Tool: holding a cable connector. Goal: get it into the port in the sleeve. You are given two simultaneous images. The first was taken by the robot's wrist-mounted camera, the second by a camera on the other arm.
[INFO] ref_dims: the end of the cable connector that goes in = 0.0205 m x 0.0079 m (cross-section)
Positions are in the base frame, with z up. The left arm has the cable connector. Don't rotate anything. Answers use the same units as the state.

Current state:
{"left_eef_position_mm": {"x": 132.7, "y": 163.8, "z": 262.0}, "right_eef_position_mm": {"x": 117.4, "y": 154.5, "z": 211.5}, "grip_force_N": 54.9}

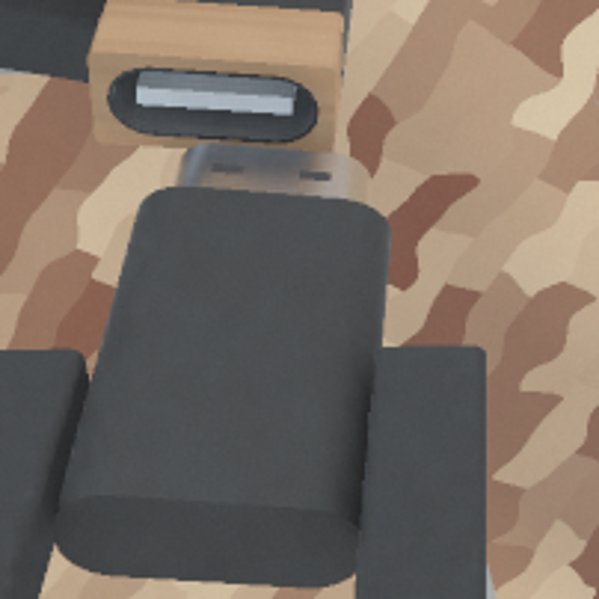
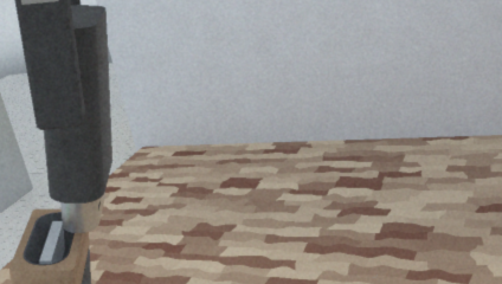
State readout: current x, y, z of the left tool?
{"x": 132.7, "y": 163.8, "z": 262.0}

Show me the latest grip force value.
54.9 N
